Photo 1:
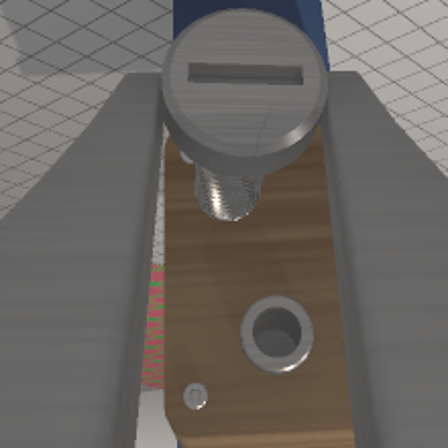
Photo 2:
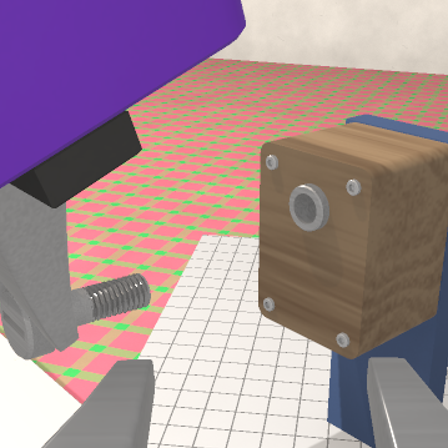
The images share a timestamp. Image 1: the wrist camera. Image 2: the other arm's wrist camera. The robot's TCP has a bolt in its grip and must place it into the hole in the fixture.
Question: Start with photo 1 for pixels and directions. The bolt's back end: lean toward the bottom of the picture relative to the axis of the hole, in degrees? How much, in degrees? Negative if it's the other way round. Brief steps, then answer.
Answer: Tip at (227, 190)
20 mm back along its center line: (238, 120)
If it were straight, that would be at (223, 115)
The difference has a component of 4.3 px toward the bottom of the picture
At about 8.98 px/mm, that's 4.3 / 8.98 = 0.5 mm
Its back end leans asin(0.5 / 20) = 1° that way, so its tip points toward the top of the picture
Answer: 1
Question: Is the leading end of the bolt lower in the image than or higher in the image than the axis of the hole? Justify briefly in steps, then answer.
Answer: Tip at (227, 190), hole at (277, 331)
Gap along the axis ≈ 60.4 mm
Pushed straight in, it lands at (233, 316)
Its miss has a component of 15.1 px toward the top of the picture
Scale that way ≈ 5.83 px/mm
Offset = 15.1 / 5.83 = 2.6 mm
Answer: Higher
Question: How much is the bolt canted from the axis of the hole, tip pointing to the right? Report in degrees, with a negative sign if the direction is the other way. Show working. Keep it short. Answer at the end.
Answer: Tip at (227, 190)
20 mm back along its center line: (238, 120)
If it were straight, that would be at (223, 115)
The difference has a component of 15.0 px to the right
At about 9.97 px/mm, that's 15.0 / 9.97 = 1.5 mm
Its back end leans asin(1.5 / 20) = 4° that way, so its tip points to the left
Answer: -4
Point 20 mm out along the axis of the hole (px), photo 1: (280, 302)
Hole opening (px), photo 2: (304, 208)
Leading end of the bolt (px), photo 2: (142, 289)
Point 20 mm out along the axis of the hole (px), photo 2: (251, 225)
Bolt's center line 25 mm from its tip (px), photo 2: (36, 318)
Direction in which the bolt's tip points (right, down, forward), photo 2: [0.78, -0.23, 0.59]
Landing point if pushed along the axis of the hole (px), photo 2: (324, 226)
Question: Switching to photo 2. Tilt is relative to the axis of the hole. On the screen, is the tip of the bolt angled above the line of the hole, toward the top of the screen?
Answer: No
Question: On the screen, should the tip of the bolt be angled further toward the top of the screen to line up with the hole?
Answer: Yes
